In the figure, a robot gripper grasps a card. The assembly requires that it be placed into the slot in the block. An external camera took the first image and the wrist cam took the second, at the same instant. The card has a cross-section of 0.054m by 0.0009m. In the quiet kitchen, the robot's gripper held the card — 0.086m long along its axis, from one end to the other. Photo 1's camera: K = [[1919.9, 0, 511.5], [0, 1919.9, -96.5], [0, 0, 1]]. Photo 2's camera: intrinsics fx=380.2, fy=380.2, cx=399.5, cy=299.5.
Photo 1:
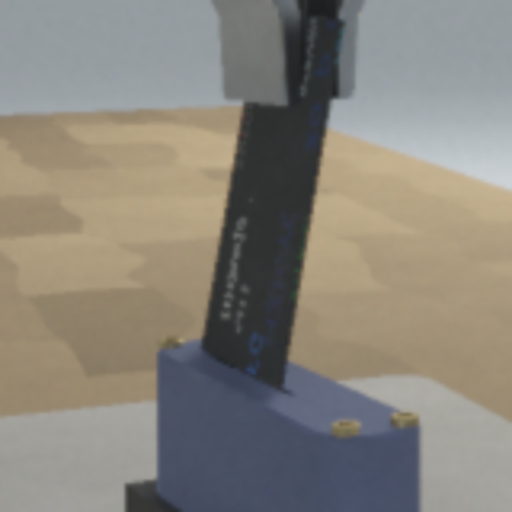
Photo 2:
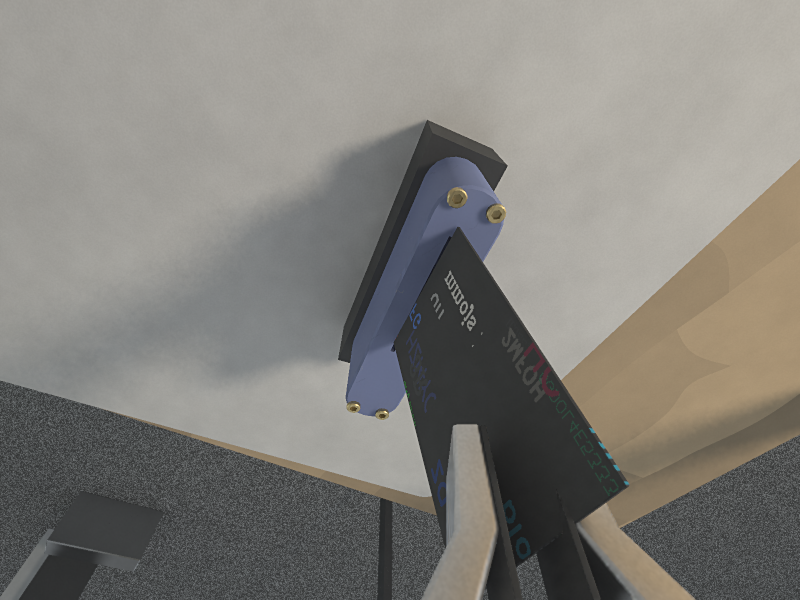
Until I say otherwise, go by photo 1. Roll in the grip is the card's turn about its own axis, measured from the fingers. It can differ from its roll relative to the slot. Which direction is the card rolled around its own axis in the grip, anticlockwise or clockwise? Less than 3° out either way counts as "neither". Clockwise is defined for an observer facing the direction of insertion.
Clockwise
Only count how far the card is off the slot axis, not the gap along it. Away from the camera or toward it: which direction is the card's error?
Away from the camera.
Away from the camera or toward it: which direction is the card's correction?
Toward the camera.
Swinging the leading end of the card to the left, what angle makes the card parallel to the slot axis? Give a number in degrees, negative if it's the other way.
-10
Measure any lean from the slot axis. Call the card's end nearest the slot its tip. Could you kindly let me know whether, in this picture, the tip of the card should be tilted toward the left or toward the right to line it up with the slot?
The tip should be tilted toward the right.
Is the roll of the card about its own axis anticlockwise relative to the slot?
No
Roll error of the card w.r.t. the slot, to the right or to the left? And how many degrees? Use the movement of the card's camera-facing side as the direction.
Left, 2°
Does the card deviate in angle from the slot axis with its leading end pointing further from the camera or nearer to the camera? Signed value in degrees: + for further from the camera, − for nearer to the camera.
-4
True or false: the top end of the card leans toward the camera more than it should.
False
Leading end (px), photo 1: (239, 369)
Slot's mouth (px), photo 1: (247, 373)
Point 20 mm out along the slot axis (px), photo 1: (247, 289)
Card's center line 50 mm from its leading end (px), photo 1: (274, 162)
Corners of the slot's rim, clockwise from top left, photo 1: (203, 353), (210, 353), (296, 394), (289, 395)
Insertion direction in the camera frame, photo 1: [0.01, 1.00, -0.02]
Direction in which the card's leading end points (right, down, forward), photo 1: [-0.16, 0.98, -0.12]
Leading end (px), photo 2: (423, 290)
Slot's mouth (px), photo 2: (418, 300)
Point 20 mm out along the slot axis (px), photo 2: (422, 334)
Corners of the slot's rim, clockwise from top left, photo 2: (448, 237), (452, 239), (394, 351), (390, 349)
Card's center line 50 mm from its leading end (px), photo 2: (467, 403)
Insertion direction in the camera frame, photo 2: [-0.01, -0.56, 0.83]
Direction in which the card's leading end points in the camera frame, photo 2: [-0.19, -0.62, 0.77]
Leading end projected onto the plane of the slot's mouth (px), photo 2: (423, 289)
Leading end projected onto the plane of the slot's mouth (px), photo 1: (239, 369)
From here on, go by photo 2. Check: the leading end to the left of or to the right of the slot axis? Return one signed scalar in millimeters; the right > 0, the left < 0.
2.0
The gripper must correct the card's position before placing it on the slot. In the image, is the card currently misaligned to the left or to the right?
To the right
